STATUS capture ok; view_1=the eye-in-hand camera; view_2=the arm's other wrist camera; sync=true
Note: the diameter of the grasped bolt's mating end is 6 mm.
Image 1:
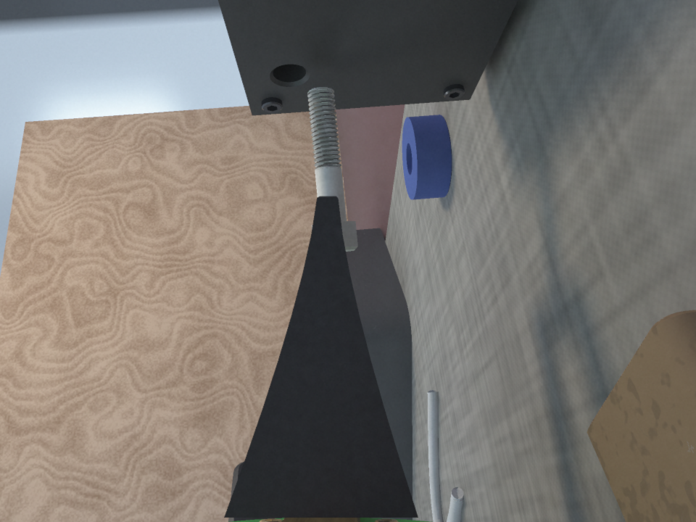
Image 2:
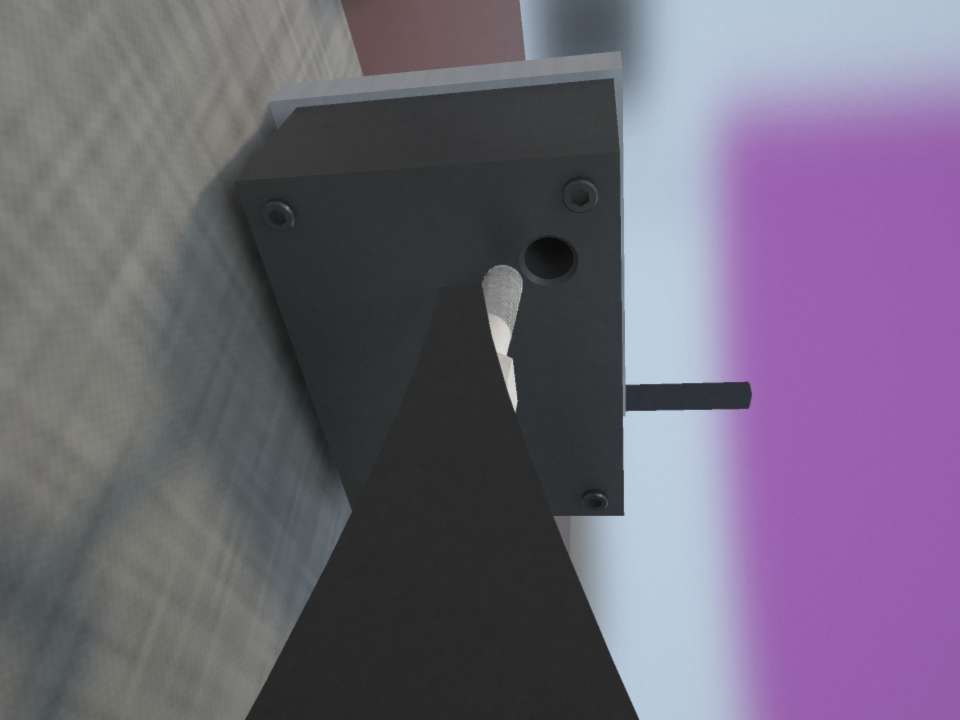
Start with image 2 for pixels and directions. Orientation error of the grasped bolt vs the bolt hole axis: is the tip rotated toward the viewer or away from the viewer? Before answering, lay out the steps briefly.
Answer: If it were straight, the grasped bolt would be seen about 33° from end-on
It's seen about 23° from end-on
Its back end leans 33 - 23 = 10° toward the viewer, so its tip points away from the viewer
Answer: away

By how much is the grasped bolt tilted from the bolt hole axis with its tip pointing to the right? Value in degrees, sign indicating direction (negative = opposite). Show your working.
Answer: Tip at [503, 283]
10 mm back along its center line: [494, 311]
If it were straight, that would be at [496, 323]
The difference has a component of 3.2 px to the left
At about 7.42 px/mm, that's 3.2 / 7.42 = 0.4 mm
Its back end leans asin(0.4 / 10) = 2° that way, so its tip points to the right
Answer: 2

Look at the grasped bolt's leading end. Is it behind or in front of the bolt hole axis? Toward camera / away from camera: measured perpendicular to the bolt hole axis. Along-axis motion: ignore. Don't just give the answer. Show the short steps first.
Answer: Image 2: tip at [503, 283], bolt hole at [548, 261]
Image 1: tip at [320, 91], bolt hole at [289, 75]
Let g be the gap along the axis, d the offset away from image 2's camera, and s the offset to the right in image 2
s ≈ -6.3 mm
In image 2 it looks 3.6 mm out along the axis: 0.52 g + 0.85 d + 0.05 s = 3.6
In image 1 it looks 3.5 mm out along the axis: 0.84 g - 0.53 d - 0.09 s = 3.5
Solving: g = 4.6 mm, d = 1.8 mm
Answer: behind

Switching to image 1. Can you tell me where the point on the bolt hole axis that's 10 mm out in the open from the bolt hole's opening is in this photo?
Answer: [293, 117]

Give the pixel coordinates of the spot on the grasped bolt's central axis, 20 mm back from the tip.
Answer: [329, 182]

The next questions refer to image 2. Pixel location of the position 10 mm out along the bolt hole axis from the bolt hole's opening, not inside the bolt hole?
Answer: [545, 298]

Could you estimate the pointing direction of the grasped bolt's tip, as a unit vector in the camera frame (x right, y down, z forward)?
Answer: [0.14, -0.47, 0.87]

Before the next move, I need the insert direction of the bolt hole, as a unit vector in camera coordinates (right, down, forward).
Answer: [0.11, -0.62, 0.77]

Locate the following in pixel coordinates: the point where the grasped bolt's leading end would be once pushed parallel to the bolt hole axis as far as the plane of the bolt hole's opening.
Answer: [505, 266]

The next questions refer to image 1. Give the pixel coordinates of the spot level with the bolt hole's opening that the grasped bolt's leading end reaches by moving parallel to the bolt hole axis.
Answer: [318, 72]

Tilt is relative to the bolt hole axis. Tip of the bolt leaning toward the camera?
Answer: Yes

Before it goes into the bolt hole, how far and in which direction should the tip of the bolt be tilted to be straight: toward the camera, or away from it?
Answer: 11° away from the camera

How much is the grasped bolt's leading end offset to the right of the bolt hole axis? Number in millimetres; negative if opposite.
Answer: 6.5

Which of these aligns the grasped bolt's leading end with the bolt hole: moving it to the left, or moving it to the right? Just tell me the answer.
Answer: left

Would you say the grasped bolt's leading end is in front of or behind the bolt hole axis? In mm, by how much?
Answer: in front, 0.5 mm
